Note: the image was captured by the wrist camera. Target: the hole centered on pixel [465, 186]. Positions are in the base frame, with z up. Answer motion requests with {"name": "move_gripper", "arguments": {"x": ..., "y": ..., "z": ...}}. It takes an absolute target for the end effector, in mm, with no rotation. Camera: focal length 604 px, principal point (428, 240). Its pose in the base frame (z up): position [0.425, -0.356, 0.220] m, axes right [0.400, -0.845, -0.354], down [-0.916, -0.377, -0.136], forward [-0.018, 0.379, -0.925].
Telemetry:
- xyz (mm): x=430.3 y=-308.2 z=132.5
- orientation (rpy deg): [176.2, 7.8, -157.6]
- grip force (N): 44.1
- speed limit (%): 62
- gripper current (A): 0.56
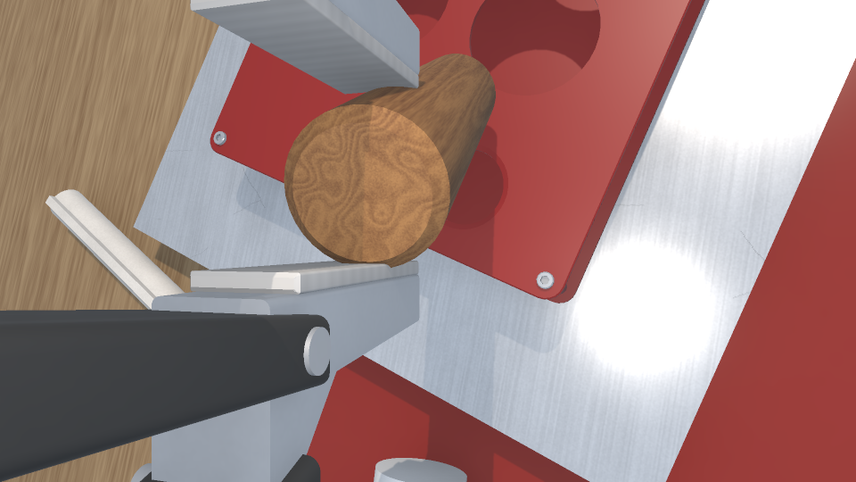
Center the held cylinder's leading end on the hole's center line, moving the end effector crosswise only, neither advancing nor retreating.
{"name": "move_gripper", "arguments": {"x": 408.1, "y": -316.3, "z": 132.5}}
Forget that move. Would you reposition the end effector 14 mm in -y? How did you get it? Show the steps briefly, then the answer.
Now at x=430.3 y=-308.2 z=132.5
Move by x=0.0 y=-14.0 z=0.0
x: 430.3 + 0.0 = 430.3
y: -308.2 - 14.0 = -322.2
z: 132.5 + 0.0 = 132.5
=> {"name": "move_gripper", "arguments": {"x": 430.3, "y": -322.2, "z": 132.5}}
